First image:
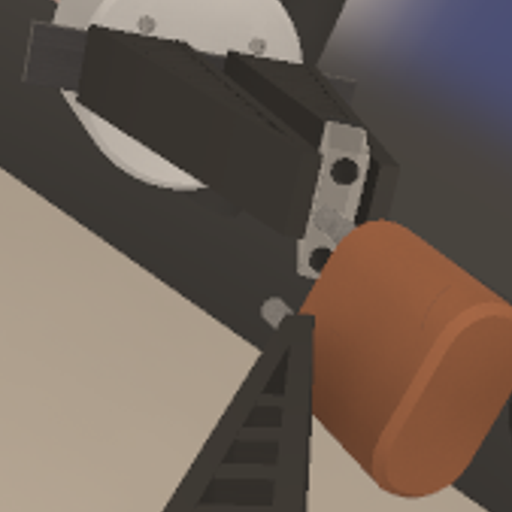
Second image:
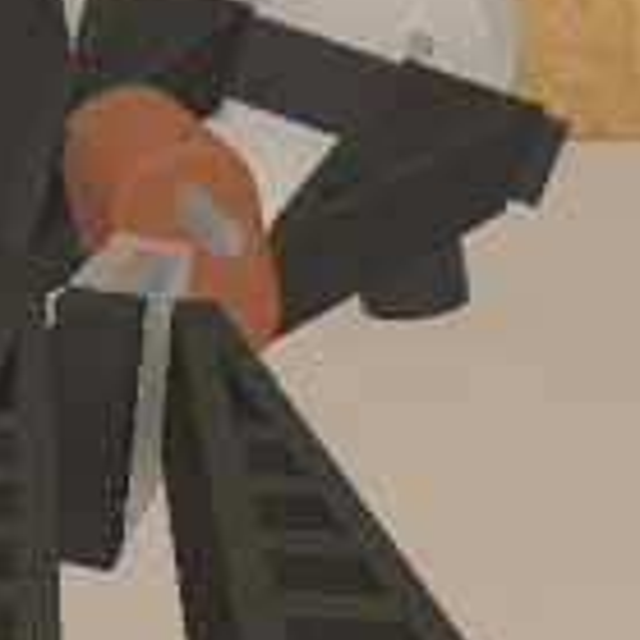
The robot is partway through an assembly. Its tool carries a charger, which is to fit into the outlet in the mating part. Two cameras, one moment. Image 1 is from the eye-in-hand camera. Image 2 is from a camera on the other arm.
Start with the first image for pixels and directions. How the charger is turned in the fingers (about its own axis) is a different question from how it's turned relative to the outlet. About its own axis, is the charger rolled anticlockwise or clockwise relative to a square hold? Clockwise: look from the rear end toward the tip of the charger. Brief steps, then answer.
Across its tip, its midline runs from [265, 317] to [327, 205]
Square in the fingers, that would run from [295, 317] to [297, 202]
So it's rolled about 32° clockwise
Answer: clockwise

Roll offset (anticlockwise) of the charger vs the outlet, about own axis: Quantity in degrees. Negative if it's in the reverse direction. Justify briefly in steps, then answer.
Across its tip, its midline runs from [265, 317] to [327, 205]
Matched to the outlet, that would run from [282, 319] to [310, 201]
So it's rolled about 18° clockwise
Answer: -18

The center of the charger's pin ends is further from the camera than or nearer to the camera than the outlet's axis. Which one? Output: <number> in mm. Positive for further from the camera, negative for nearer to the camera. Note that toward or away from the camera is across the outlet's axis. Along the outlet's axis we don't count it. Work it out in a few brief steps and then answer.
The first image: tip at [296, 261], outlet at [333, 216]
The second image: tip at [245, 315], outlet at [140, 358]
Let g be the gap along the axis, d the offset away from the first image's camera, and s the offset to the right in the first image
s ≈ -7.3 mm
In the first image it looks 7.4 mm out along the axis: 0.34 g + 0.94 d + 0.04 s = 7.4
In the second image it looks 11.5 mm out along the axis: 0.39 g - 0.9 d - 0.21 s = 11.5
Solving: g = 24.2 mm, d = -0.6 mm
Answer: -0.6

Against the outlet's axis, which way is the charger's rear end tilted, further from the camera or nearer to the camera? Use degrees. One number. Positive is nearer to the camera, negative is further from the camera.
-7

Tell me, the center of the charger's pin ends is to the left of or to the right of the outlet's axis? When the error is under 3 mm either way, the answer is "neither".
left

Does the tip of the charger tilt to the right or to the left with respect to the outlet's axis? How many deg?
28° left
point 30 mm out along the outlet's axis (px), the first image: [338, 276]
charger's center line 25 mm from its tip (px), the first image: [368, 326]
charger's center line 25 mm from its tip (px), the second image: [185, 249]
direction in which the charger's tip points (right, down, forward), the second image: [0.19, 0.30, -0.93]
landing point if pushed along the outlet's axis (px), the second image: [205, 381]
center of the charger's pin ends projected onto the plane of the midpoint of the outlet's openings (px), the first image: [296, 215]
